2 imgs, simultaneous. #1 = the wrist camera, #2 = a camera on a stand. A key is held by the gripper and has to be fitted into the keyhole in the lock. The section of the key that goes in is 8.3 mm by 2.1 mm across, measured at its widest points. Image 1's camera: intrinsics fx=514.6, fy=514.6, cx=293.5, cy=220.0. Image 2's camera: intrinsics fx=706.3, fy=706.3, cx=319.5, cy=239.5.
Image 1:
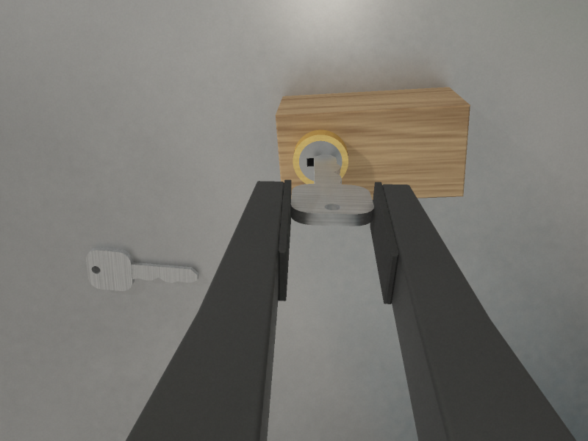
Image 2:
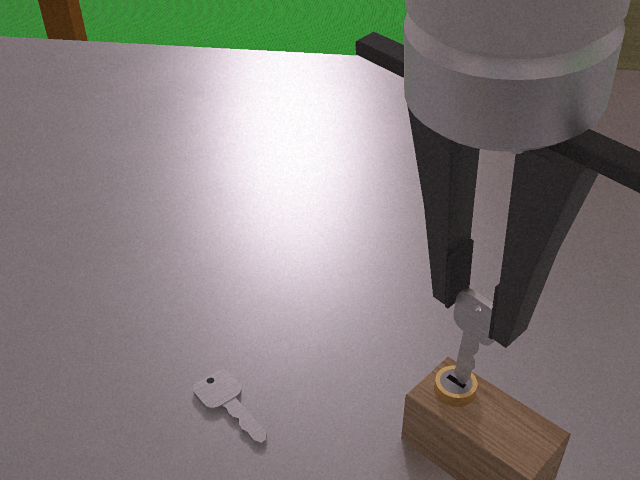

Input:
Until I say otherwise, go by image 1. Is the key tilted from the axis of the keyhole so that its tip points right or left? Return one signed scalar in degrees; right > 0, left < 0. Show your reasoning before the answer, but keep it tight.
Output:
Tip at (326, 157)
50 mm back along its center line: (332, 218)
If it were straight, that would be at (325, 221)
The difference has a component of 7.0 px right
At about 4.18 px/mm, that's 7.0 / 4.18 = 1.7 mm
Its back end leans asin(1.7 / 50) = 2° that way, so its tip points left
Final answer: -2
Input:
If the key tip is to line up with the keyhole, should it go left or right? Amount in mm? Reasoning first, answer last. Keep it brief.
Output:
Tip at (326, 157), keyhole at (320, 161)
Gap along the axis ≈ 0.2 mm
Pushed straight in, it lands at (326, 157)
Its miss has a component of 5.7 px right
Scale that way ≈ 3.04 px/mm
Offset = 5.7 / 3.04 = 1.9 mm
Final answer: left, 1.9 mm
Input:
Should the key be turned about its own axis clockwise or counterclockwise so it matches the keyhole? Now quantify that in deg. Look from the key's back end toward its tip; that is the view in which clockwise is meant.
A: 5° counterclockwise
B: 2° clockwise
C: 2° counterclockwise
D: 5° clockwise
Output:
A
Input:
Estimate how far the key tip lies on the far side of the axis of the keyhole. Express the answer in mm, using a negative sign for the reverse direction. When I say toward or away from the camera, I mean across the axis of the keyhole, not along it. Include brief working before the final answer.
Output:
Image 1: tip at (326, 157), keyhole at (320, 161)
Image 2: tip at (461, 381), keyhole at (456, 381)
Let g be the gap along the axis, d the offset away from image 1's camera, and s the offset to the right in image 1
s ≈ 1.9 mm
In image 1 it looks -1.4 mm out along the axis: 0.31 g + 0.95 d - 0.02 s = -1.4
In image 2 it looks 0.4 mm out along the axis: 0.66 g - 0.64 d - 0.4 s = 0.4
Solving: g = 0.3 mm, d = -1.5 mm
Final answer: -1.5
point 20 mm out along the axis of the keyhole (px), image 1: (319, 183)
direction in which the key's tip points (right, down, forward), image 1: [0.03, -0.40, 0.91]
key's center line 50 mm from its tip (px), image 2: (481, 299)
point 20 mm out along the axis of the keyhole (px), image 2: (461, 350)
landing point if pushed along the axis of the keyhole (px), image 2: (461, 381)
